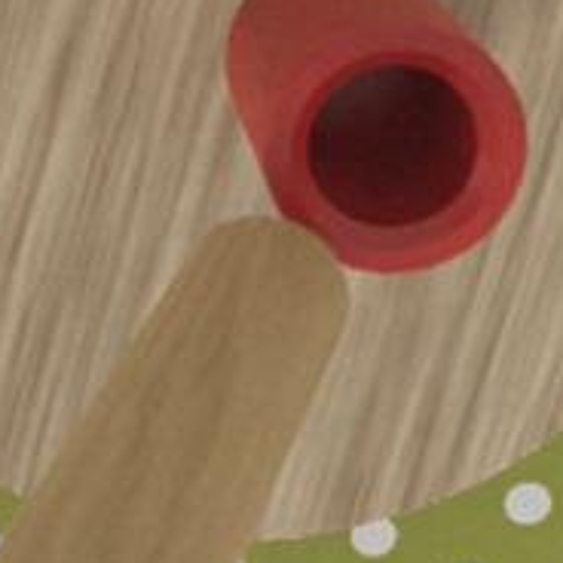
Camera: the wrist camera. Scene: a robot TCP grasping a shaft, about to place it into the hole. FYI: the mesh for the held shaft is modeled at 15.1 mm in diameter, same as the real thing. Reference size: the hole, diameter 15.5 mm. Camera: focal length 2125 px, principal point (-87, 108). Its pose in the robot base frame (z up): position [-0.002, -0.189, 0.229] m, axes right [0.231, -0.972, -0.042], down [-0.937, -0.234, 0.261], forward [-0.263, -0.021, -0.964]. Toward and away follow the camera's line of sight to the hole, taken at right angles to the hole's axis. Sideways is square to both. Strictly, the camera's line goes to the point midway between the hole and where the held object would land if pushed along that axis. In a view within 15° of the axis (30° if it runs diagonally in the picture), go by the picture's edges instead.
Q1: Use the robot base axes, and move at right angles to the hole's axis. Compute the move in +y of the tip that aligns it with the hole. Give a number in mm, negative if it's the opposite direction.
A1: -8.3
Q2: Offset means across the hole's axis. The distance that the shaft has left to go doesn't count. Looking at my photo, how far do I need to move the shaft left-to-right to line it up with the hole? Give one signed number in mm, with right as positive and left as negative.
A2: +15.3 mm
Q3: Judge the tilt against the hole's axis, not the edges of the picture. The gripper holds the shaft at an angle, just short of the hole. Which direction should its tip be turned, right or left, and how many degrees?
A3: Left, 17.9 degrees
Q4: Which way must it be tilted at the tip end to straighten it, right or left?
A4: left
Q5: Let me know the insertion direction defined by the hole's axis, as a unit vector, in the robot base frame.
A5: [0.00, 0.00, -1.00]
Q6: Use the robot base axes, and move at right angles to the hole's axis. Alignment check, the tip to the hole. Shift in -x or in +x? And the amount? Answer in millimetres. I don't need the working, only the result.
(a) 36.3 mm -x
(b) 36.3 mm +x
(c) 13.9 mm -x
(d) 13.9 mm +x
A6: d
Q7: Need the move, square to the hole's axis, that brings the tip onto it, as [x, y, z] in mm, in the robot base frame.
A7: [13.9, -8.3, 0.0]
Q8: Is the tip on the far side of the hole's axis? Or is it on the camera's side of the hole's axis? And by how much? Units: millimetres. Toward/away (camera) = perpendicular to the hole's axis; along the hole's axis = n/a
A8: Far side, 5.3 mm
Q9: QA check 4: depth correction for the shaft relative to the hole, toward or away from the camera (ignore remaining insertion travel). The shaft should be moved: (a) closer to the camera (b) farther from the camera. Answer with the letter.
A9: a
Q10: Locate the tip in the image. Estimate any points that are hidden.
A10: (269, 286)
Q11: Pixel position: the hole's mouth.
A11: (396, 152)
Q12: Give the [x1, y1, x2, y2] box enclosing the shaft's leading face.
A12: [209, 228, 330, 342]
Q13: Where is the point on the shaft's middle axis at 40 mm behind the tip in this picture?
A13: (157, 491)
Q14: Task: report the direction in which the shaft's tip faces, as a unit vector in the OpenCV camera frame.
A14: [0.35, -0.30, 0.89]
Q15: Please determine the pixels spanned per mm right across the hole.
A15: 11.3
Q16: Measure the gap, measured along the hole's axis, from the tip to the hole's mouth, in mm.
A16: 3.9 mm
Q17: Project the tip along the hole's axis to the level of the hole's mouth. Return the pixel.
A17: (264, 271)
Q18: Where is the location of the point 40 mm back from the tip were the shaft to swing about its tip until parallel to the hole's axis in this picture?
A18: (336, 476)
